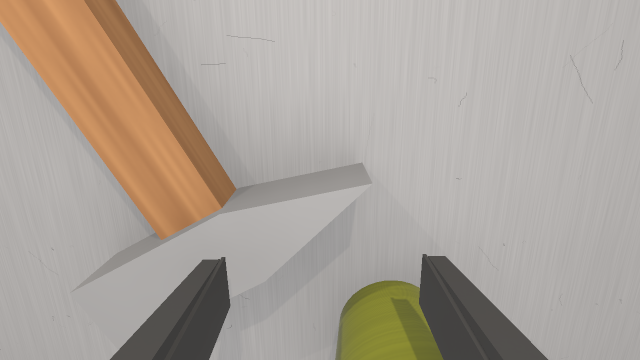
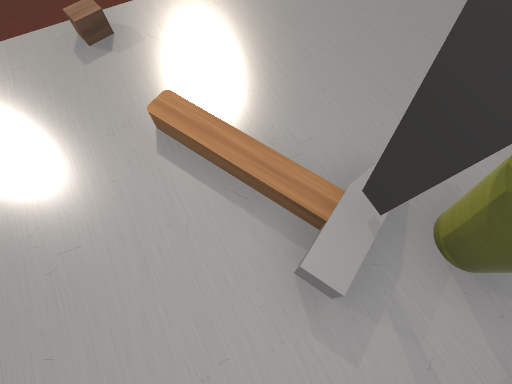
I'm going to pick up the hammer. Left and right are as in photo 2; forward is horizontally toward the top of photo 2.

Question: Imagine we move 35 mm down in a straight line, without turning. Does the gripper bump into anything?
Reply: Yes
